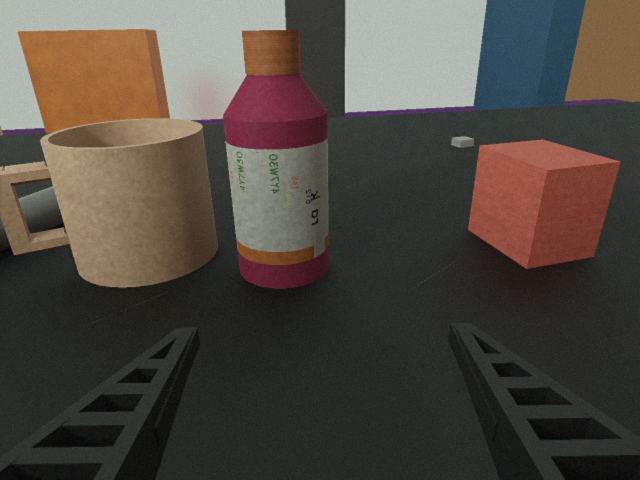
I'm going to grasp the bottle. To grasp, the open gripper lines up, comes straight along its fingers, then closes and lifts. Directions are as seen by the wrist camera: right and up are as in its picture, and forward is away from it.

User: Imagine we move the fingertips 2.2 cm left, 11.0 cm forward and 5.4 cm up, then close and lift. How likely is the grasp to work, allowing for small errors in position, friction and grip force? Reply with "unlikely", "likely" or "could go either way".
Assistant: unlikely

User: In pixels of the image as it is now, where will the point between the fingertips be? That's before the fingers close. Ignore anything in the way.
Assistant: (279, 185)

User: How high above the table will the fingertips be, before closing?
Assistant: 5.7 cm

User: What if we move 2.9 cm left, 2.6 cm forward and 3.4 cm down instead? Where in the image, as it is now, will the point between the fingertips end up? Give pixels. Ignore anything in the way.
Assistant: (235, 419)

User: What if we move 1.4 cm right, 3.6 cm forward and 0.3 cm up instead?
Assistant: (362, 303)

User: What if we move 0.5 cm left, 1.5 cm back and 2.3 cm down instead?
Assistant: (302, 442)

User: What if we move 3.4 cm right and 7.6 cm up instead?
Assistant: (449, 55)
